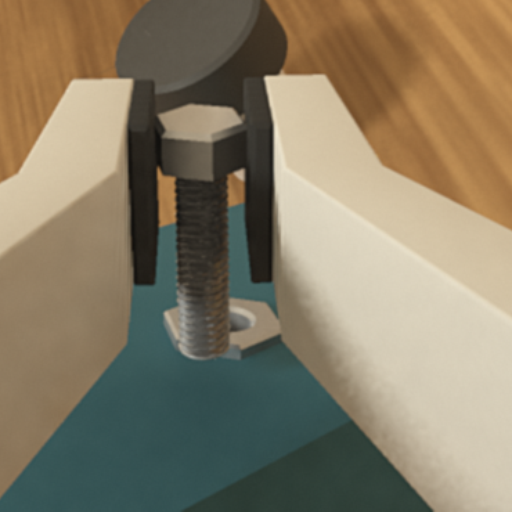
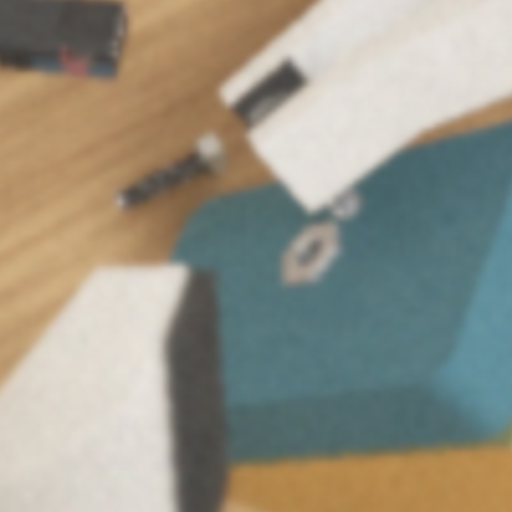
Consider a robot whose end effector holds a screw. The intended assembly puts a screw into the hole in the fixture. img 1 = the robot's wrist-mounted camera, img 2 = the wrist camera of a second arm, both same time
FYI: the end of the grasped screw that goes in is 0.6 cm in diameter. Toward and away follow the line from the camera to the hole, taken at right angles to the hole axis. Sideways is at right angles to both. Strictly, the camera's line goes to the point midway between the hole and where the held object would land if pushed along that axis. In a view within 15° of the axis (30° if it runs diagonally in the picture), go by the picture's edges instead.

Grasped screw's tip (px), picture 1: (204, 347)
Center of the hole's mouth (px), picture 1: (224, 318)
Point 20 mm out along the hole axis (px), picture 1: (227, 166)
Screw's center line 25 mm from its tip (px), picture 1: (200, 143)
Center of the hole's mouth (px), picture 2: (307, 251)
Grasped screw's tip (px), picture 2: (349, 207)
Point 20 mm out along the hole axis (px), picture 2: (240, 192)
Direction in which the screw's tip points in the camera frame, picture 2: [0.53, 0.61, 0.60]
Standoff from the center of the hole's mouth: 2.1 mm
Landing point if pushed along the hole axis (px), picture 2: (355, 214)
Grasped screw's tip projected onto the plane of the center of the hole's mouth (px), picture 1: (204, 364)
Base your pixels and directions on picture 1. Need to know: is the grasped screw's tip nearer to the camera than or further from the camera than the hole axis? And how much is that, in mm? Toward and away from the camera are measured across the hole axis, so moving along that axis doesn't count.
Nearer, 12.5 mm
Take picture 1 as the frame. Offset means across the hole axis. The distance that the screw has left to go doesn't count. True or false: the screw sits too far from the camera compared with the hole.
False
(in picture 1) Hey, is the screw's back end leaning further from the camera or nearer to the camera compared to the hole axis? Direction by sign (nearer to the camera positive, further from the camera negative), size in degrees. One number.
6
